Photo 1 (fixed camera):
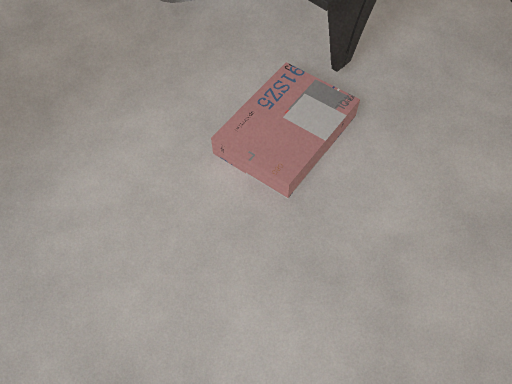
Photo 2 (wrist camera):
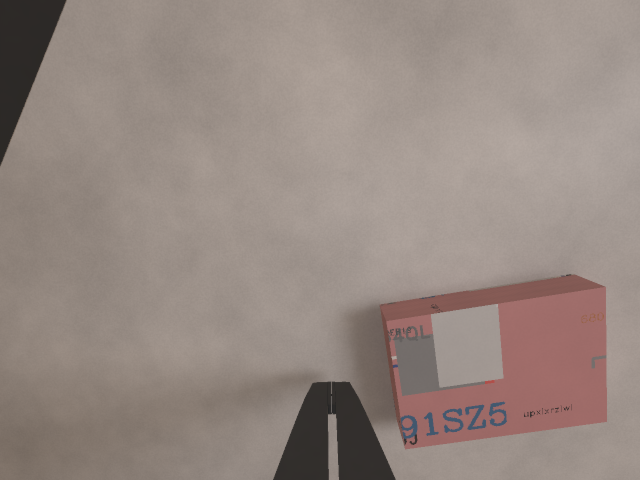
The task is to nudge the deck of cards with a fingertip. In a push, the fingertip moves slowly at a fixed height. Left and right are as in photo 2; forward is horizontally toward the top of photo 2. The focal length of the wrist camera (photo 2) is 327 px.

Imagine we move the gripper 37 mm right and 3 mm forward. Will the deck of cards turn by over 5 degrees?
No

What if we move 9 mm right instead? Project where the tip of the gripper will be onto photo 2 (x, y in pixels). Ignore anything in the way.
(350, 386)

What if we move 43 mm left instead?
(238, 384)

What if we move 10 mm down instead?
(330, 373)
